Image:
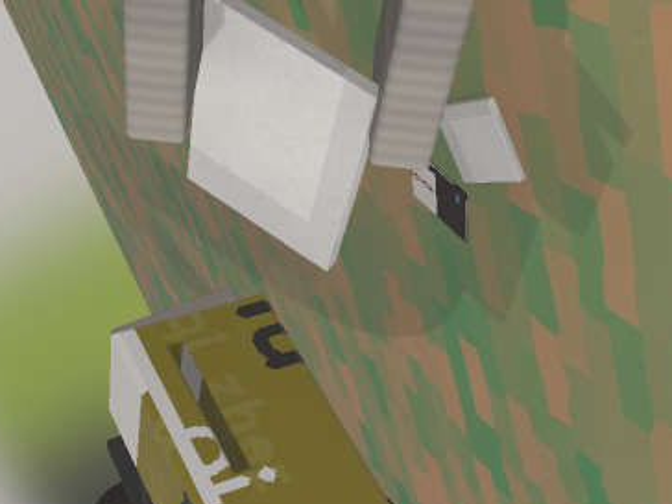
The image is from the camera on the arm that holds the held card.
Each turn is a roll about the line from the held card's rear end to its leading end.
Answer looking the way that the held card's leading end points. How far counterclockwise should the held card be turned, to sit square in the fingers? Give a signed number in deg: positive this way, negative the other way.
31
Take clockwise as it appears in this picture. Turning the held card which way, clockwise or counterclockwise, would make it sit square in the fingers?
counterclockwise
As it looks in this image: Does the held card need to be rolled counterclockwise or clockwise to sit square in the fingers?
counterclockwise
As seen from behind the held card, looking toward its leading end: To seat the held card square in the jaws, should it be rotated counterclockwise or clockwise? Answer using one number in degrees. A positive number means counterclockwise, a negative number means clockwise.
31
